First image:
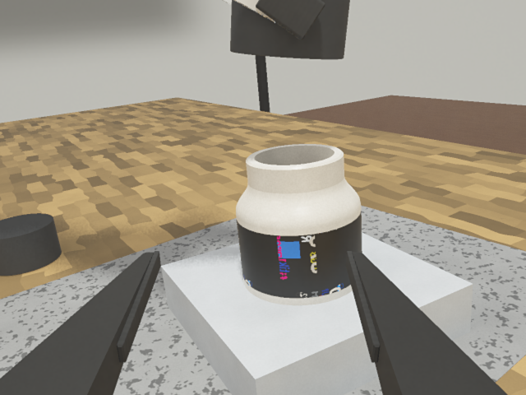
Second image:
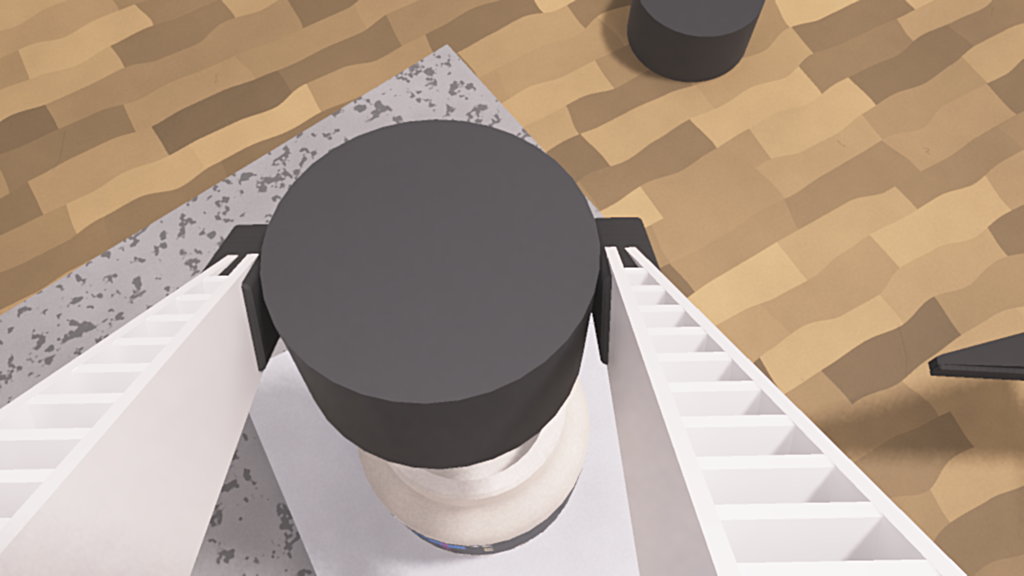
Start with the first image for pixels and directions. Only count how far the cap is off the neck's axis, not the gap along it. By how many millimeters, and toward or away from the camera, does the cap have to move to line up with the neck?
1.4 mm toward the camera.
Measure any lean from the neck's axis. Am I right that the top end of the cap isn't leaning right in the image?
No
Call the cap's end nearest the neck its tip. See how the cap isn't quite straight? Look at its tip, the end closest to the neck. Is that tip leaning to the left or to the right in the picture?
Left
